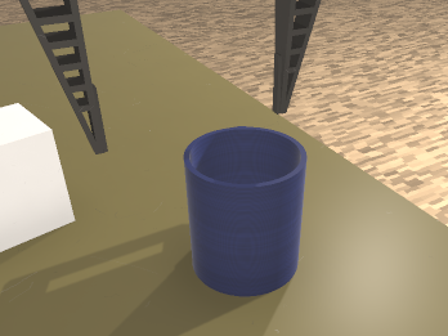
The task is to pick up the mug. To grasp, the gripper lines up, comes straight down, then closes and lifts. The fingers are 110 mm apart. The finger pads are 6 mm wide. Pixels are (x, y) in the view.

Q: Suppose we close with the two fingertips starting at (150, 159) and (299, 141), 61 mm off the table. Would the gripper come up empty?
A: No
